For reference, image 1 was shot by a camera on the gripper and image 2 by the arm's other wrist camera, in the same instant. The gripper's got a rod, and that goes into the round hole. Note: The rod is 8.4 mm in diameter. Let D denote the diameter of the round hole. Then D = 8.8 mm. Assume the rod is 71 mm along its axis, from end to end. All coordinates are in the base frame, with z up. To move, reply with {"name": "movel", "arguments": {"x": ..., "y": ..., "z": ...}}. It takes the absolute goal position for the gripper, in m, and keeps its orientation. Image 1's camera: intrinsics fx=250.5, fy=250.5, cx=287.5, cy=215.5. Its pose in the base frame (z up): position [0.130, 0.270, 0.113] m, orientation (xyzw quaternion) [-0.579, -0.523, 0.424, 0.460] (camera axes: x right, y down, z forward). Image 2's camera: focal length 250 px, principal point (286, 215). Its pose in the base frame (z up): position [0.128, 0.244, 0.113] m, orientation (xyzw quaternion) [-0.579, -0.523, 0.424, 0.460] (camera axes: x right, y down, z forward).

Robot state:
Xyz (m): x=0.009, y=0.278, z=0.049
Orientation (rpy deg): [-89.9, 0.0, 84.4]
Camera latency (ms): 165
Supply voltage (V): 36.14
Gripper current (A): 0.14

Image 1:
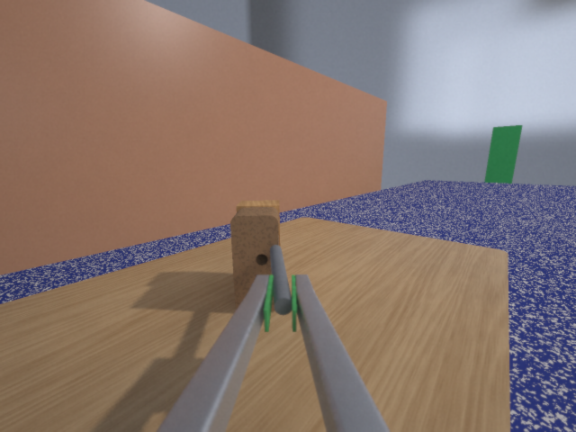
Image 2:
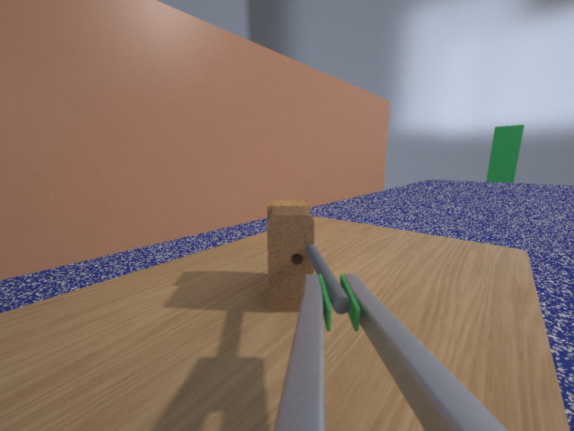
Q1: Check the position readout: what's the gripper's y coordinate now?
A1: 0.278
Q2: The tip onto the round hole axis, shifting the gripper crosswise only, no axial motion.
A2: {"name": "movel", "arguments": {"x": 0.008, "y": 0.268, "z": 0.042}}
